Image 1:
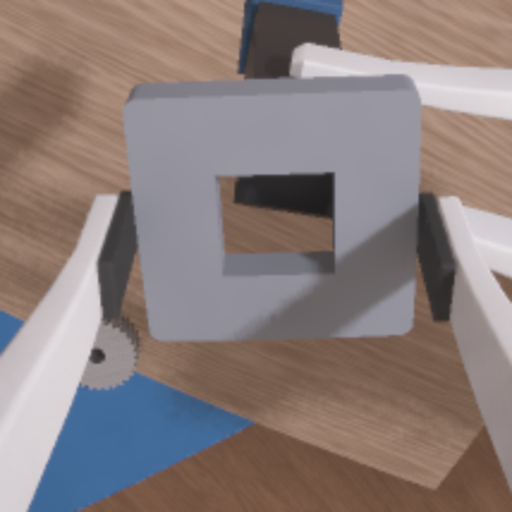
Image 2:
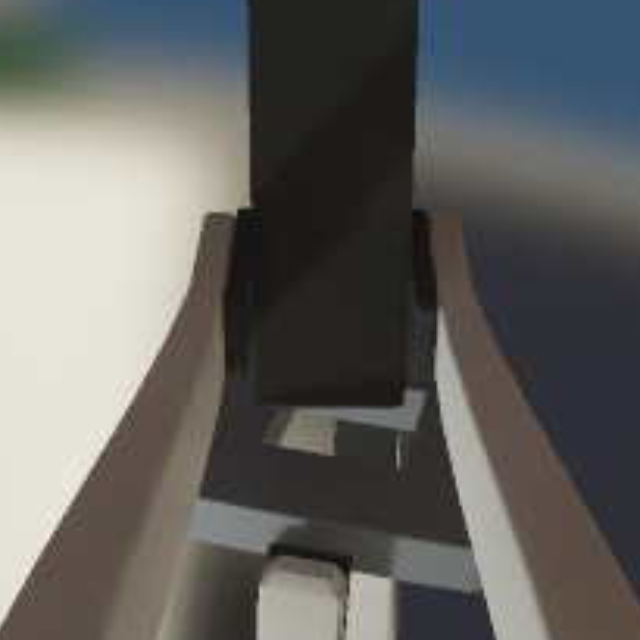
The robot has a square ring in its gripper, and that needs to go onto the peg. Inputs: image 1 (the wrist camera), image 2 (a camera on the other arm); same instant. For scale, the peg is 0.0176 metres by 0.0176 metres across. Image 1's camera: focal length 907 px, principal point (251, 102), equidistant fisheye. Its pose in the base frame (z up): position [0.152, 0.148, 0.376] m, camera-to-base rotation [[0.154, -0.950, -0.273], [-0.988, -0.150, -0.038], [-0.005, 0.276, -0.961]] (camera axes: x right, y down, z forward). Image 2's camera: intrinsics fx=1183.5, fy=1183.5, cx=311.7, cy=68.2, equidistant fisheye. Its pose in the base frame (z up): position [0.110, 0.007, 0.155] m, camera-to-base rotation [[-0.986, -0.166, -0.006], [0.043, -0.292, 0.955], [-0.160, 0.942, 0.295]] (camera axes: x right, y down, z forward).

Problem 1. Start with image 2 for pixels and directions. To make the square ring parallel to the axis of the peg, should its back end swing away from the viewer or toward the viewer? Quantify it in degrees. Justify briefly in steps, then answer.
Leading end at (347, 416)
10 mm back along its center line: (342, 477)
If it were straight, that would be at (345, 477)
The difference has a component of 0.3 px away from the viewer
At about 4.4 px/mm, that's 0.3 / 4.4 = 0.1 mm
Its back end leans asin(0.1 / 10) = 1° that way, so its leading end points toward the viewer
Answer: 1° toward
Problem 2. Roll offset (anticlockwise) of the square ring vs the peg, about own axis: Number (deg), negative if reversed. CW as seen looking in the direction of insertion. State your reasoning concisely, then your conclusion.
Across its leading end, its midline runs from (186, 386) to (514, 443)
Matched to the peg, that would run from (178, 406) to (514, 422)
So it's rolled about 13° anticlockwise
Answer: 13
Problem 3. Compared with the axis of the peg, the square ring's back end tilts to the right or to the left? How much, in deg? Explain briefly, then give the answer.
Leading end at (347, 416)
10 mm back along its center line: (342, 477)
If it were straight, that would be at (345, 477)
The difference has a component of 3.6 px to the left
At about 7.5 px/mm, that's 3.6 / 7.5 = 0.5 mm
Its back end leans asin(0.5 / 10) = 3° that way, so its leading end points to the right
Answer: 3° left
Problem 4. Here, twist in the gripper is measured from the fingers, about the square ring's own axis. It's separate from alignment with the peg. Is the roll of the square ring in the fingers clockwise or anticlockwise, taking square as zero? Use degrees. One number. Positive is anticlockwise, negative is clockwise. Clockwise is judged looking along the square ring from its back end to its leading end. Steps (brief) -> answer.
Across its leading end, its midline runs from (186, 386) to (514, 443)
Square in the fingers, that would run from (184, 390) to (515, 439)
So it's rolled about 2° anticlockwise
Answer: 2
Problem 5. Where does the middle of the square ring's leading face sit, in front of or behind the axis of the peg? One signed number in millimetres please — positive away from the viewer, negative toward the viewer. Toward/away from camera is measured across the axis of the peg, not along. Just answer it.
2.3
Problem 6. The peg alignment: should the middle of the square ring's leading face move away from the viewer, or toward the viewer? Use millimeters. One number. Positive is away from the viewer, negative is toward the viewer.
-2.3
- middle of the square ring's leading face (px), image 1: (276, 205)
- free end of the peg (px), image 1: (293, 172)
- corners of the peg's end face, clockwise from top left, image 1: (258, 127), (344, 142), (326, 215), (243, 202)
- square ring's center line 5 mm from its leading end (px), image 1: (276, 220)
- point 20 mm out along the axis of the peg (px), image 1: (294, 239)
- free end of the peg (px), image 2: (330, 377)
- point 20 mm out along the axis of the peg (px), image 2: (328, 503)
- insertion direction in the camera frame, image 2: [0.00, -0.96, -0.29]
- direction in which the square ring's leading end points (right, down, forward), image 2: [0.05, -0.95, -0.30]
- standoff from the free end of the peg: 7.5 mm
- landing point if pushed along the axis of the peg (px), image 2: (348, 368)
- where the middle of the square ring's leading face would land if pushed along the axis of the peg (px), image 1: (277, 182)
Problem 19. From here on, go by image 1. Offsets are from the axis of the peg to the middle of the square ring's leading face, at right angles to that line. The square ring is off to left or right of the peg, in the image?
Left
